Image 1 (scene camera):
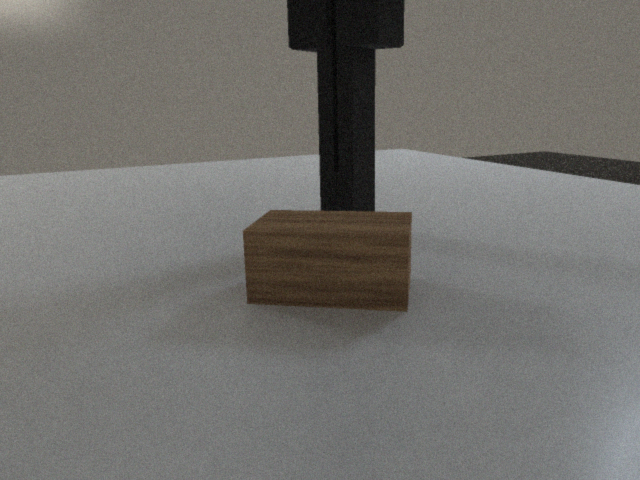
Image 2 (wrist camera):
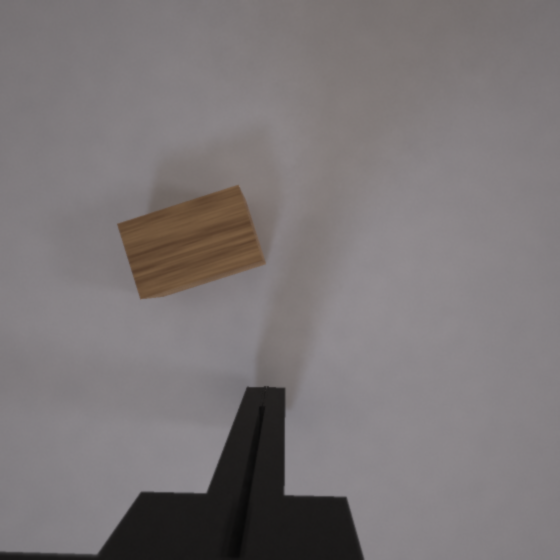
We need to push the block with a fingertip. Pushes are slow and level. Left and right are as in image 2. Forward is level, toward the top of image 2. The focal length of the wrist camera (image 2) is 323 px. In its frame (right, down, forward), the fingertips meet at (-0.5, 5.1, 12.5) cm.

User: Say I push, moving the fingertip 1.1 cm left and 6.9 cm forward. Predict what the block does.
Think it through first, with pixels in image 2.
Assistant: The push goes from (266, 412) to (238, 235).
In image 2, it goes mostly up.
The center of mass is at (197, 245).
The push's line passes right of the center of mass.
Pushing up, right of the center of mass, turns it counterclockwise.
Answer: It slides, and turns counterclockwise by about 45° (seen from above).

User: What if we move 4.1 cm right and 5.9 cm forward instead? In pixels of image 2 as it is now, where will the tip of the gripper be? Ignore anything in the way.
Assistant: (372, 259)

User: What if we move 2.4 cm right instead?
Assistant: (328, 414)

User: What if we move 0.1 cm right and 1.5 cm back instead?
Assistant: (268, 452)

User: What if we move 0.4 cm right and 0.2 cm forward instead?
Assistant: (276, 407)

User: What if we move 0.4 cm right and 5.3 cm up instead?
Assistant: (270, 508)
